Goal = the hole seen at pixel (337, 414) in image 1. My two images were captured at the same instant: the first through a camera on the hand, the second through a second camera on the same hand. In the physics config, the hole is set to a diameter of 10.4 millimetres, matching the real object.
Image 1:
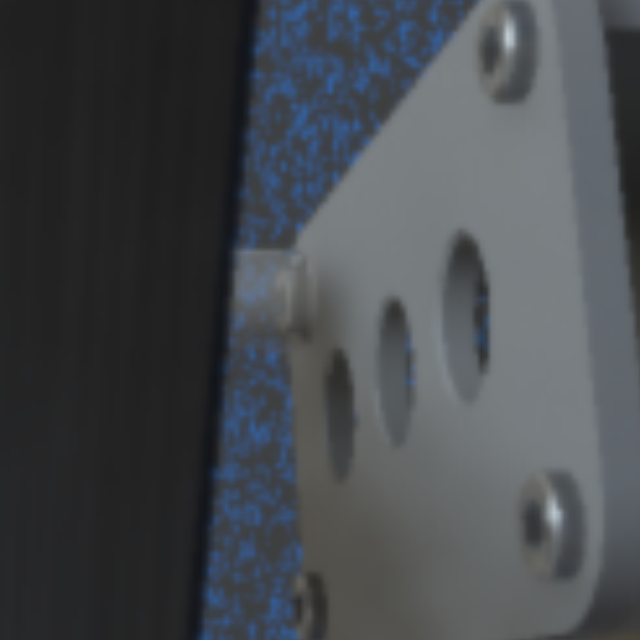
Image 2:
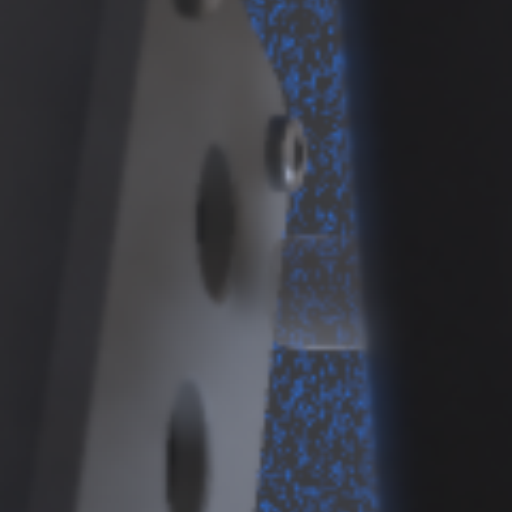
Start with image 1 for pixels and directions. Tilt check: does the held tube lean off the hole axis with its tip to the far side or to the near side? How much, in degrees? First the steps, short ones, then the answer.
If it were straight, the held tube would be seen about 77° from end-on
It's seen about 76° from end-on
Its back end leans 77 - 76 = 1° to the near side, so its tip points to the far side
=> Far side, 1 deg

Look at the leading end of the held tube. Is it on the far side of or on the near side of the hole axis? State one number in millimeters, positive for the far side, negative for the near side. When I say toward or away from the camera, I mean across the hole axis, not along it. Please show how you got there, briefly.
Image 1: tip at (306, 299), hole at (337, 414)
Image 2: tip at (280, 291), hole at (219, 221)
Let g be the gap along the axis, d the offset away from image 1's camera, and s the offset downward in image 1
s ≈ -9.2 mm
In image 1 it looks 2.3 mm out along the axis: 0.97 g + 0.24 d + 0.01 s = 2.3
In image 2 it looks 4.8 mm across the axis (down is positive): -0.82 d - 0.57 s = 4.8
Solving: g = 2.3 mm, d = 0.5 mm
=> +0.5

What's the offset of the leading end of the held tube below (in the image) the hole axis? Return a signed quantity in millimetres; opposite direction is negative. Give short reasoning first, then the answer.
Tip at (306, 299), hole at (337, 414)
Gap along the axis ≈ 2.3 mm
Pushed straight in, it lands at (334, 298)
Its miss has a component of 115.5 px toward the top of the picture
Scale that way ≈ 12.55 px/mm
Offset = 115.5 / 12.55 = 9.2 mm
=> -9.2

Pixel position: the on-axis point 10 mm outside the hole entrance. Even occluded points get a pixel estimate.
(213, 416)

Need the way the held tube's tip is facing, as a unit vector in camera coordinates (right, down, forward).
[0.99, -0.03, 0.11]

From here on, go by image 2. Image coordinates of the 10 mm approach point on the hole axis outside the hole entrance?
(370, 224)

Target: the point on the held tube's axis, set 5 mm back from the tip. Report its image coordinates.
(351, 293)

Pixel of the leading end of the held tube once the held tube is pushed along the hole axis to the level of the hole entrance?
(248, 290)

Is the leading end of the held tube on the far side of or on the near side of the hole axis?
Far side
